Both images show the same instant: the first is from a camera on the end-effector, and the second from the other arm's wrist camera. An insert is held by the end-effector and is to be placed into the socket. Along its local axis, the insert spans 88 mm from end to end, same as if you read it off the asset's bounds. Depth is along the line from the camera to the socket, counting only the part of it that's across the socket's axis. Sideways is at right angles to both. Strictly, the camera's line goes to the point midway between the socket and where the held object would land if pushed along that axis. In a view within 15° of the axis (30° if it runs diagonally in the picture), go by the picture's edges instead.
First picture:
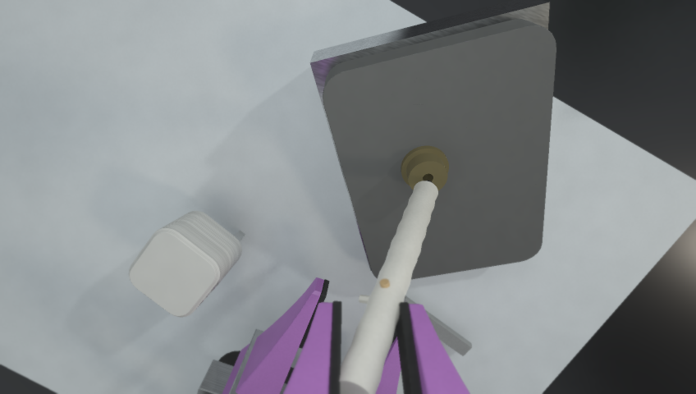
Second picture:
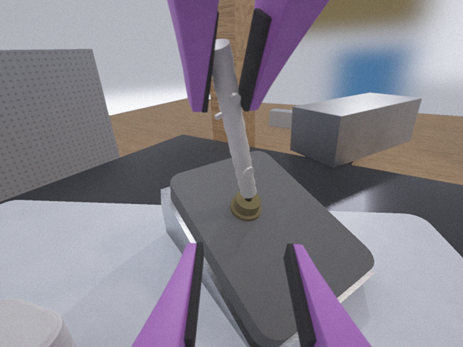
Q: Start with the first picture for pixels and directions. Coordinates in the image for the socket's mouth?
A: (427, 178)

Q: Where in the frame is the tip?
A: (428, 184)

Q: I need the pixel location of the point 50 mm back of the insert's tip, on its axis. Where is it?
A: (397, 269)

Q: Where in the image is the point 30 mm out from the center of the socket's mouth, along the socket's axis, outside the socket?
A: (443, 225)

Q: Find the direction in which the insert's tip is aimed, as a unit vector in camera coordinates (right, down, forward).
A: [0.35, -0.52, 0.78]

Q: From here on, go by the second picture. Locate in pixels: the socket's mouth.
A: (248, 199)

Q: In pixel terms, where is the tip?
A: (249, 197)

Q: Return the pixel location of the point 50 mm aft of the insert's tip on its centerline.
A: (236, 133)

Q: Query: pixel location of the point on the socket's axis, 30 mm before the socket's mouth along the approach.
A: (259, 161)

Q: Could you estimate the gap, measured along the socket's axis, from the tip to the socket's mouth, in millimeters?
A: 2.7 mm

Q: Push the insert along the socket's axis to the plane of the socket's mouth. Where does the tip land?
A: (248, 200)

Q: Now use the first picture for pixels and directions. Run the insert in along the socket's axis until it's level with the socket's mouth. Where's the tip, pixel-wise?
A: (427, 180)

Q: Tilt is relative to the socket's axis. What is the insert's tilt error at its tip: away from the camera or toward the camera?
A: The tip is off by 8° away from the camera.

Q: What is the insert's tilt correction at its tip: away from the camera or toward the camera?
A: The tip needs 8° toward the camera.

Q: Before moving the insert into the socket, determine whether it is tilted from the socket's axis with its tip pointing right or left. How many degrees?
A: right, 18°

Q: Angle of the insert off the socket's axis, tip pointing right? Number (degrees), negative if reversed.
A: 18
